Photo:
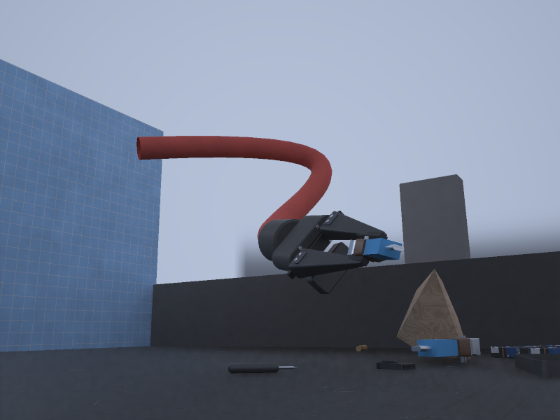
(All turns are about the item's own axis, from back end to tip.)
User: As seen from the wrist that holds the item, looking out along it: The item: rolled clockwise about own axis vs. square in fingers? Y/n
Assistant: Yes
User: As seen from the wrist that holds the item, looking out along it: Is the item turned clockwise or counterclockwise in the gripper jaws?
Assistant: Clockwise
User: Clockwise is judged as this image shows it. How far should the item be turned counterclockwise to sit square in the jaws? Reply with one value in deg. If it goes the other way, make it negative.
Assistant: -27.2
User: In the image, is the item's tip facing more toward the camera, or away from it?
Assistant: Toward
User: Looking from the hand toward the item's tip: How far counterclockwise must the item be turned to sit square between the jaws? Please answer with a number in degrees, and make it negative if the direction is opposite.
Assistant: 27.2
